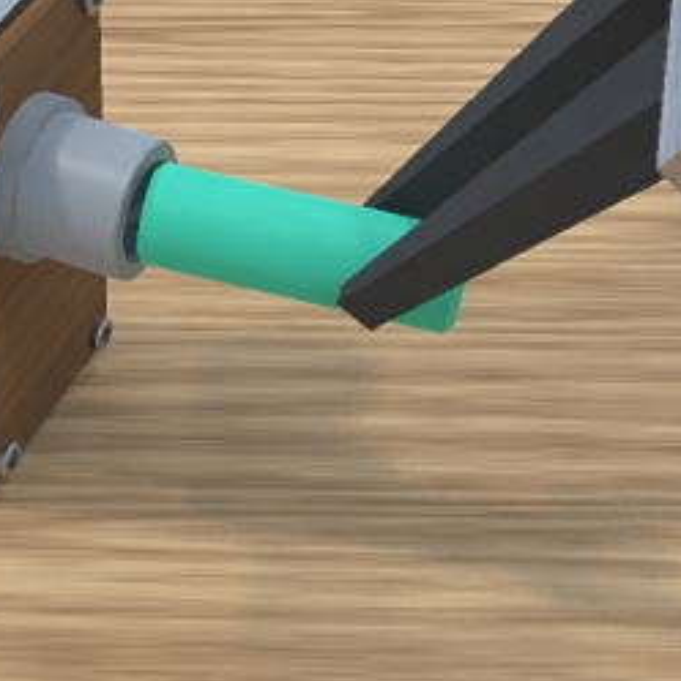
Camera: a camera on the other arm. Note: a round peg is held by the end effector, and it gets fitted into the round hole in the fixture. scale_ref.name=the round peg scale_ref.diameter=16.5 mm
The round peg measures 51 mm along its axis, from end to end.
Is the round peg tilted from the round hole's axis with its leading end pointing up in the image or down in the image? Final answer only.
down
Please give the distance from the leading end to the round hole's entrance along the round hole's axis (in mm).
2
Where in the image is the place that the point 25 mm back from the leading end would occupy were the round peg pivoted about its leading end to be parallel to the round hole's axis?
(294, 256)
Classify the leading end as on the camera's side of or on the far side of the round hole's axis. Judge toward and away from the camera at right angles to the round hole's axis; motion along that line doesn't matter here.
camera's side
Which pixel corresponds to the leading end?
(148, 211)
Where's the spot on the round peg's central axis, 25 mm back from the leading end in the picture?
(302, 247)
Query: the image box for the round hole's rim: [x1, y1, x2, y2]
[123, 160, 170, 263]
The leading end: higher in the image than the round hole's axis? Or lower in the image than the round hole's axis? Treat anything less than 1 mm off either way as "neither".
neither
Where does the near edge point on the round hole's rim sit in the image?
(129, 206)
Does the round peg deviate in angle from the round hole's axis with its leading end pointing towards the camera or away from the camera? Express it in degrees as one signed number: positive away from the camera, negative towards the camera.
-12.5
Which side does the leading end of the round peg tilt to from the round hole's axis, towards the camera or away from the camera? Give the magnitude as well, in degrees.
12.5° towards
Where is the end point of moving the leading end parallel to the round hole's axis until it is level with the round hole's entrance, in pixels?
(138, 208)
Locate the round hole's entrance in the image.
(147, 211)
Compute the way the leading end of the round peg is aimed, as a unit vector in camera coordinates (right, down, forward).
[-0.97, -0.23, 0.11]
